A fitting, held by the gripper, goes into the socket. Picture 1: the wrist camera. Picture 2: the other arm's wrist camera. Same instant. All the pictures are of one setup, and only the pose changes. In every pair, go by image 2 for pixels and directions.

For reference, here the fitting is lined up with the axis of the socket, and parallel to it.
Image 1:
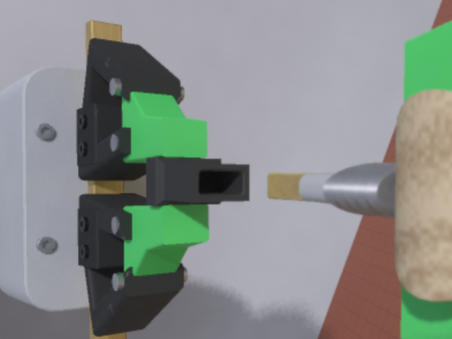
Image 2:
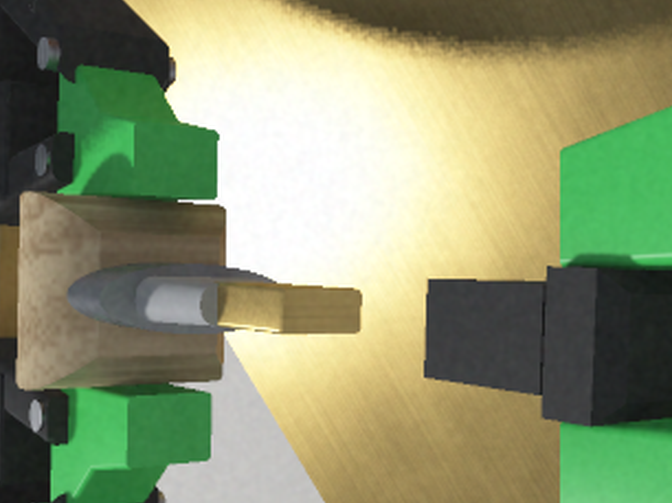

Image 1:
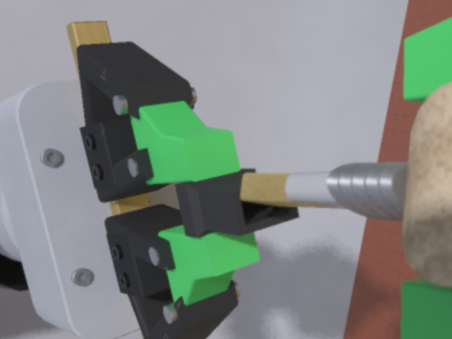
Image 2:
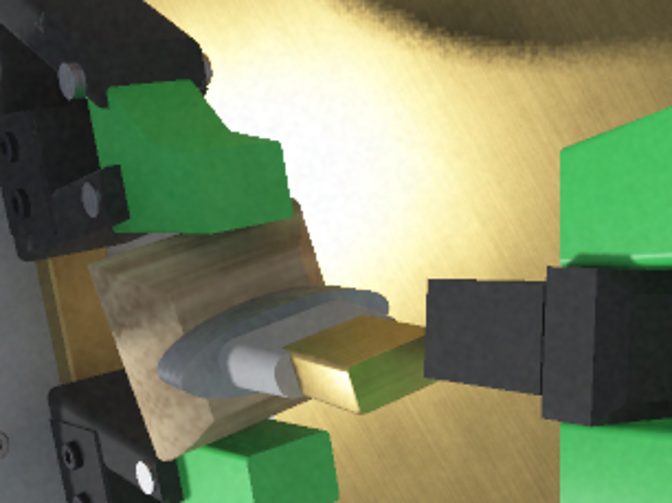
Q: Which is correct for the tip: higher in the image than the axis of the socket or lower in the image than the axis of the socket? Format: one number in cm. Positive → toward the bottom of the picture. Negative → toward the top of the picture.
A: +0.52
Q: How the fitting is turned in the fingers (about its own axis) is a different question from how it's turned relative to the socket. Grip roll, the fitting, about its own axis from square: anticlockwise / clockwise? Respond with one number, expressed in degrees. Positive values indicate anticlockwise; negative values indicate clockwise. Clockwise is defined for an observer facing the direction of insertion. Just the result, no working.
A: -9
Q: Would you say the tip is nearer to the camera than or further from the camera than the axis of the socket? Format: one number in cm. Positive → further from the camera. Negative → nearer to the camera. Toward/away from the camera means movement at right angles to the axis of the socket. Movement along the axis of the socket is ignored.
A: -0.41
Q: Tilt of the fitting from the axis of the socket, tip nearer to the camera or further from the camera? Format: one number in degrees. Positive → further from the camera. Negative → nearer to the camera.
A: -10
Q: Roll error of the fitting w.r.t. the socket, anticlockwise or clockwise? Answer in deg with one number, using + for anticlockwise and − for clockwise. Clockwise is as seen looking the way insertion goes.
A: -21
